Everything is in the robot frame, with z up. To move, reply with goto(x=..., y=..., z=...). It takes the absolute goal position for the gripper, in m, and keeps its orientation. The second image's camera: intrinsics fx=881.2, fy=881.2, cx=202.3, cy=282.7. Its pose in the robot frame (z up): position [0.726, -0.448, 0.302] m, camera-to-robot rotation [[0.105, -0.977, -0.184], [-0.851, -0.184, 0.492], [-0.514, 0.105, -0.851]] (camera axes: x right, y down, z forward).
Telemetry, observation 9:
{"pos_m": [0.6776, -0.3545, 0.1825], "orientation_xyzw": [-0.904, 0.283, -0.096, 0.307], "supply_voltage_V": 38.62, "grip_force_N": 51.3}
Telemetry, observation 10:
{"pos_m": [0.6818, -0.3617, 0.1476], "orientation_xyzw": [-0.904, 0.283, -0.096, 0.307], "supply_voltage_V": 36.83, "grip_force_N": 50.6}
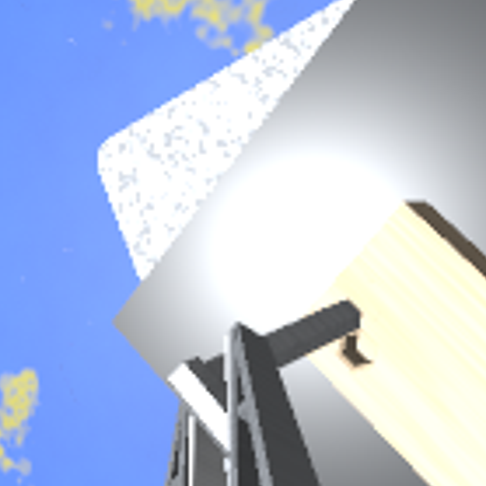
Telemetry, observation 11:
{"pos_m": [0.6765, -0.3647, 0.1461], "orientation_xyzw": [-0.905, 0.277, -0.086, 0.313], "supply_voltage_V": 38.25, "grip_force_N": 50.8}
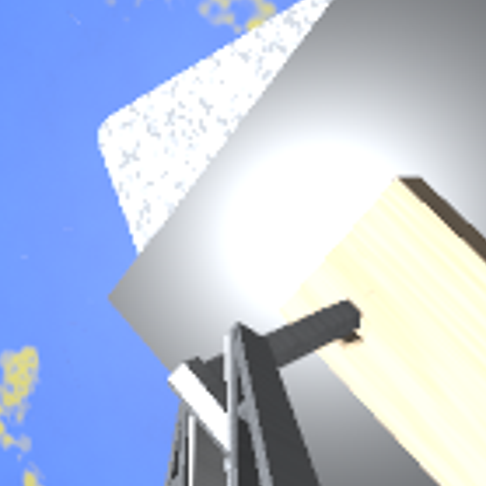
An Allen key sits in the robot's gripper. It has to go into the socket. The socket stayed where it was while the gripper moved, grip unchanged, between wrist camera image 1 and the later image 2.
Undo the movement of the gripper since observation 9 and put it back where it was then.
goto(x=0.6776, y=-0.3545, z=0.1825)
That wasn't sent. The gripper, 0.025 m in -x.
goto(x=0.6515, y=-0.3647, z=0.1461)
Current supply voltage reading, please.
38.25 V
